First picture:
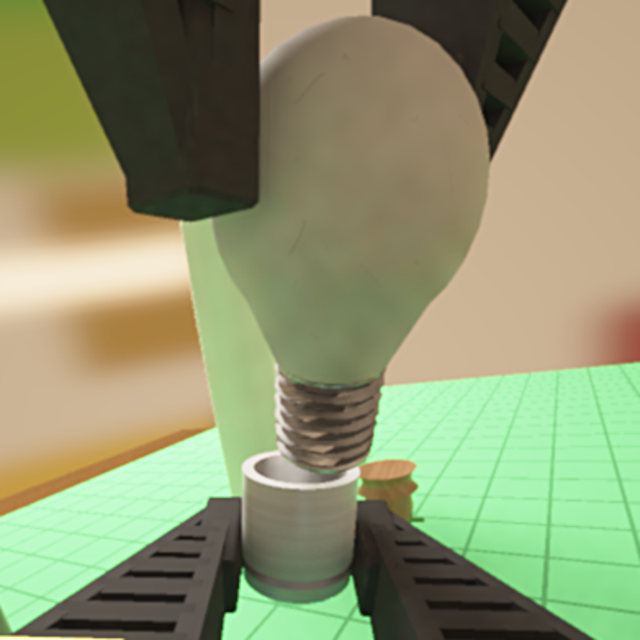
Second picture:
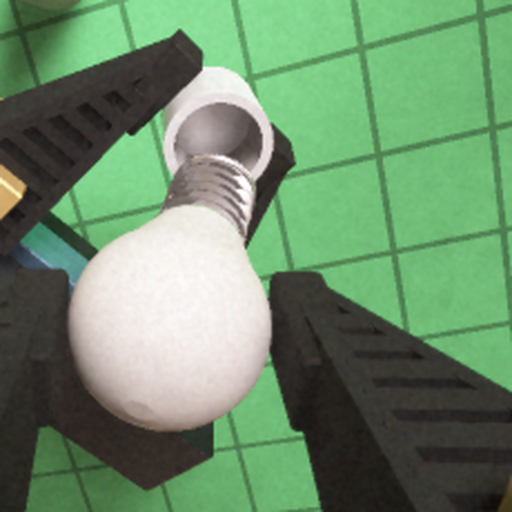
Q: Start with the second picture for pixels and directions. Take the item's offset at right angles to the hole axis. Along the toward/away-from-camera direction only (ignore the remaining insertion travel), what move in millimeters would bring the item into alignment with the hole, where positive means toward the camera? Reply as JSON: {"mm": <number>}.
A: {"mm": 6}
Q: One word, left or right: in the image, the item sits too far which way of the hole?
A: left
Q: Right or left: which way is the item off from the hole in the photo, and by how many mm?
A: Left, 3 mm
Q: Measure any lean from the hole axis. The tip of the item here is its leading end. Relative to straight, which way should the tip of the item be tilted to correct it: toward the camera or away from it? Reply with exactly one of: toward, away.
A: away
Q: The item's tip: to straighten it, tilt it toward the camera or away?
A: Away, by 10°.
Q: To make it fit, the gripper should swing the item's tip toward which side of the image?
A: Left
